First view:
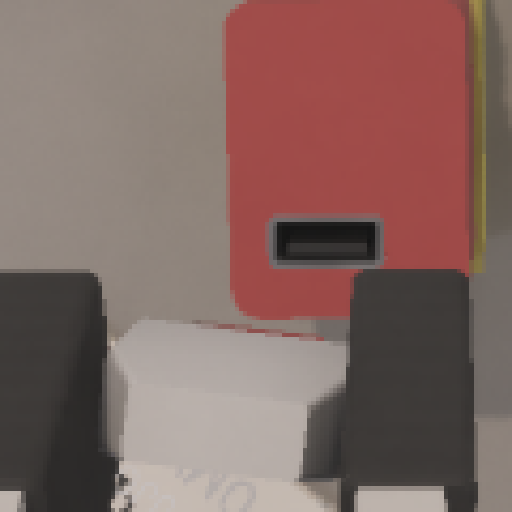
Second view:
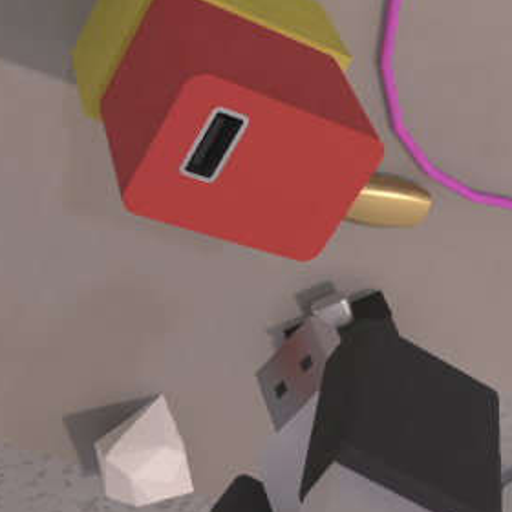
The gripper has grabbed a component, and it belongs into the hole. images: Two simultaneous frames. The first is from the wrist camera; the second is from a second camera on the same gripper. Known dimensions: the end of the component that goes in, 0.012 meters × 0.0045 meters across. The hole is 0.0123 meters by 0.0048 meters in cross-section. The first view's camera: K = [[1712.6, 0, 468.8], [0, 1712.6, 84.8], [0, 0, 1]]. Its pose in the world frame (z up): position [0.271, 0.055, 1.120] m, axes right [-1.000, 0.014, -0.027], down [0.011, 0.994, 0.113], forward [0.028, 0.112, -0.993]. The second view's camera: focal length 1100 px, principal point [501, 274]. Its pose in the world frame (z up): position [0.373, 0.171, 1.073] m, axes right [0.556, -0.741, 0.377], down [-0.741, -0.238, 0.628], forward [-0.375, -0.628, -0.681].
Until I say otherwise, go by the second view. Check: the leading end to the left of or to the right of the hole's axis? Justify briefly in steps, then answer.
Leading end at [294, 348], hole at [214, 145]
Gap along the axis ≈ 50.5 mm
Pushed straight in, it lands at [217, 141]
Its miss has a component of 4.8 px right
Scale that way ≈ 6.19 px/mm
Offset = 4.8 / 6.19 = 0.8 mm
Final answer: right

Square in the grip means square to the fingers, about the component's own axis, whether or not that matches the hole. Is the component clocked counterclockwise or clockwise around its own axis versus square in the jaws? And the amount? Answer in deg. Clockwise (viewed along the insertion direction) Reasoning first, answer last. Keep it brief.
Across its leading end, its midline runs from [266, 377] to [322, 318]
Square in the fingers, that would run from [271, 378] to [317, 317]
So it's rolled about 8° clockwise
Final answer: 8 degrees clockwise

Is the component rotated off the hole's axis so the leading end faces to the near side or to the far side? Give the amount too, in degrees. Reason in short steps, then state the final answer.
Leading end at [294, 348]
10 mm back along its center line: [316, 405]
If it were straight, that would be at [313, 401]
The difference has a component of 5.0 px to the far side
At about 5.16 px/mm, that's 5.0 / 5.16 = 1.0 mm
Its tail end leans asin(1.0 / 10) = 6° that way, so its leading end points to the near side
Final answer: 6 degrees to the near side

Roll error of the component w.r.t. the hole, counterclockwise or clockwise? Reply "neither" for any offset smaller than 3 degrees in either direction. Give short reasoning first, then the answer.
Across its leading end, its midline runs from [266, 377] to [322, 318]
Matched to the hole, that would run from [271, 378] to [316, 317]
So it's rolled about 8° clockwise
Final answer: clockwise
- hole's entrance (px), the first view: [326, 242]
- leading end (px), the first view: [255, 352]
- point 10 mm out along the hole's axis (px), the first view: [316, 259]
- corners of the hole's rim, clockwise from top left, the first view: [274, 222], [376, 221], [377, 261], [275, 262]
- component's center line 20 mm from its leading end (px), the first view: [231, 399]
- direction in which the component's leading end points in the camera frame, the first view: [-0.03, -0.03, 1.00]
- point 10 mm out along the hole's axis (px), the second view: [226, 180]
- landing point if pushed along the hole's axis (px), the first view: [319, 239]
